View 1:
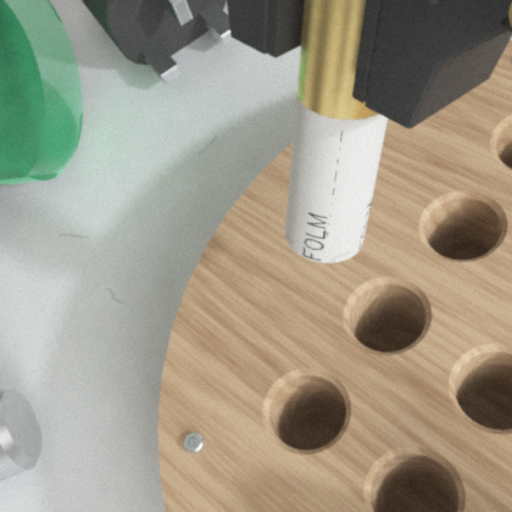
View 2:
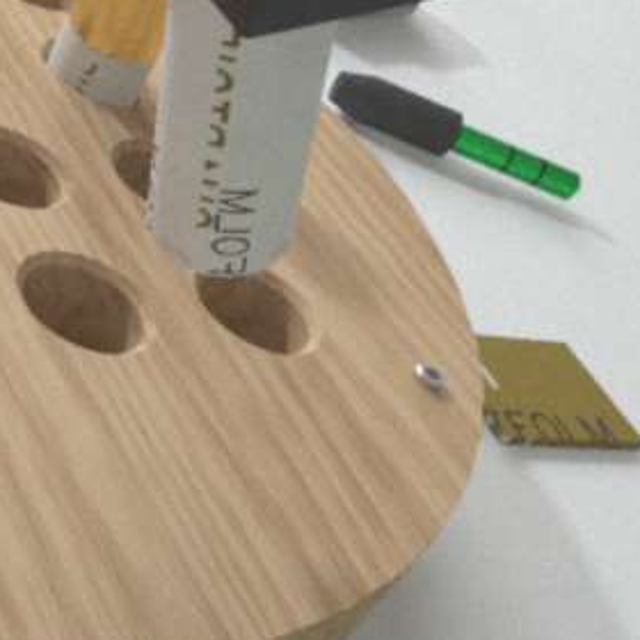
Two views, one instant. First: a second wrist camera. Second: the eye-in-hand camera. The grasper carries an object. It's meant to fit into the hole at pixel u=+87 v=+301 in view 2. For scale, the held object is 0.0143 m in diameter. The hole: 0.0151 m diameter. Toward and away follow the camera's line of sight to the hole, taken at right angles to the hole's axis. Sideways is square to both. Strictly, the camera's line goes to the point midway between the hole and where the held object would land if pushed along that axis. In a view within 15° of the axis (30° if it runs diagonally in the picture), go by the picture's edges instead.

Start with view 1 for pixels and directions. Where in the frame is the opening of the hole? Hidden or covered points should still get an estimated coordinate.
(386, 315)

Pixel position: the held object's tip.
(323, 236)

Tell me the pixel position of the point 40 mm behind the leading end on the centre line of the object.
(352, 28)

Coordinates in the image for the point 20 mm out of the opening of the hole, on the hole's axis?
(376, 266)

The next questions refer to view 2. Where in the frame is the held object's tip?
(218, 228)

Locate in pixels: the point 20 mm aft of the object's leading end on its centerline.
(245, 58)

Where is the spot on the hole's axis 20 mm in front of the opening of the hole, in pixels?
(162, 159)

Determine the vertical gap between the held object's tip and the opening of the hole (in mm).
20 mm

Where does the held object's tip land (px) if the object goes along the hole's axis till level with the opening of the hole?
(134, 373)

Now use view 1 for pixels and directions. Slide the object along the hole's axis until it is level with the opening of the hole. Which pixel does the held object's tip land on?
(339, 288)

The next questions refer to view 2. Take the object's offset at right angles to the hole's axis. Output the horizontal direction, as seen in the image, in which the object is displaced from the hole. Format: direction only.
right

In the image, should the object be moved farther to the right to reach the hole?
No

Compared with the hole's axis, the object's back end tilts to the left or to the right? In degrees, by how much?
Left, 16°

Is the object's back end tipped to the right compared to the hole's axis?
No

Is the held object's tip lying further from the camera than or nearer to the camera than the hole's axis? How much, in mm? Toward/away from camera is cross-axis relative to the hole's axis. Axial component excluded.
Nearer, 8 mm

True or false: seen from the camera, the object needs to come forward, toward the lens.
False

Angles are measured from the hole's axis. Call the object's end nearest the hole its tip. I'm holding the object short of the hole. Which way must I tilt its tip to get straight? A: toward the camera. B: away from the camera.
A

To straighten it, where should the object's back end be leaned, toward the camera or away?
It should be leaned away from the camera.

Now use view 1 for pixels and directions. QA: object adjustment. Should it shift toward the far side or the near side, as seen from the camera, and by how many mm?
Near side, 9 mm
